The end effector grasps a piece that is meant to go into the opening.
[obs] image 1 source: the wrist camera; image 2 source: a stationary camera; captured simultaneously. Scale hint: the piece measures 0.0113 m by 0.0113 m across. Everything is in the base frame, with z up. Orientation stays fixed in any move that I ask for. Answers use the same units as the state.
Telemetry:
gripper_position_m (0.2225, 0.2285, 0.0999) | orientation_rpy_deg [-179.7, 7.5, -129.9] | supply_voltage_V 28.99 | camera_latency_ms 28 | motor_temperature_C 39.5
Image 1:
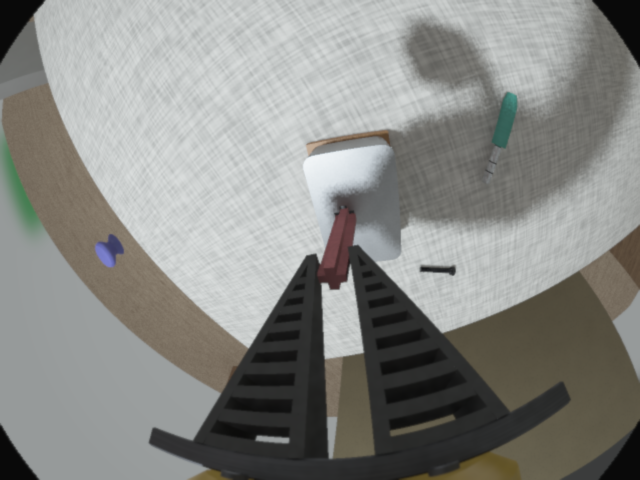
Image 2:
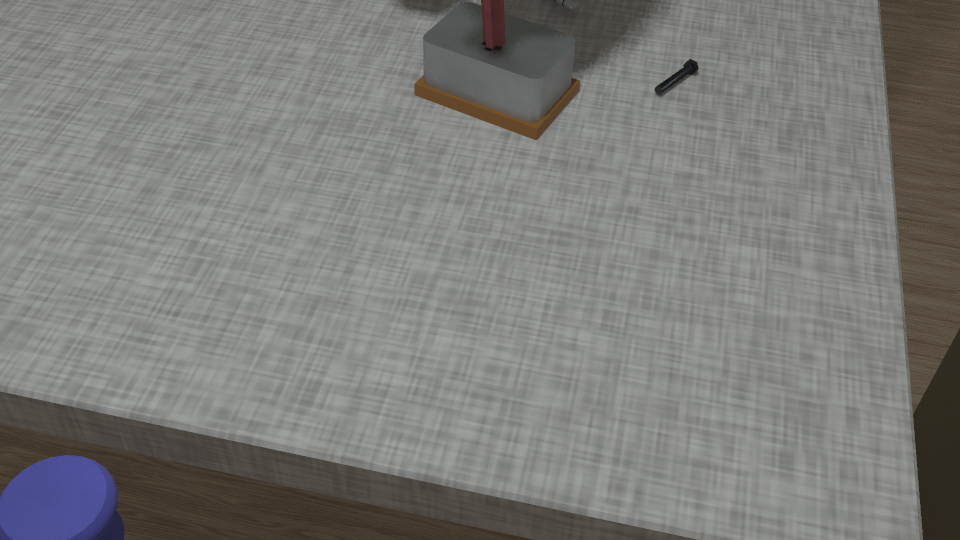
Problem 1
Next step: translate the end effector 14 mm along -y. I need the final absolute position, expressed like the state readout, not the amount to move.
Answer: (0.2225, 0.2145, 0.0999)

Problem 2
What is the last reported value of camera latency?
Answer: 28 ms

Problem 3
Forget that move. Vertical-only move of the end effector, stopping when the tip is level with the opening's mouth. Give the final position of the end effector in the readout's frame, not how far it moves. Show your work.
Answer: Now at (0.2225, 0.2285, 0.0999)
Move by (0.0000, 0.0000, -0.0018)
x: 0.2225 + 0.0000 = 0.2225
y: 0.2285 + 0.0000 = 0.2285
z: 0.0999 - 0.0018 = 0.0981
So: (0.2225, 0.2285, 0.0981)
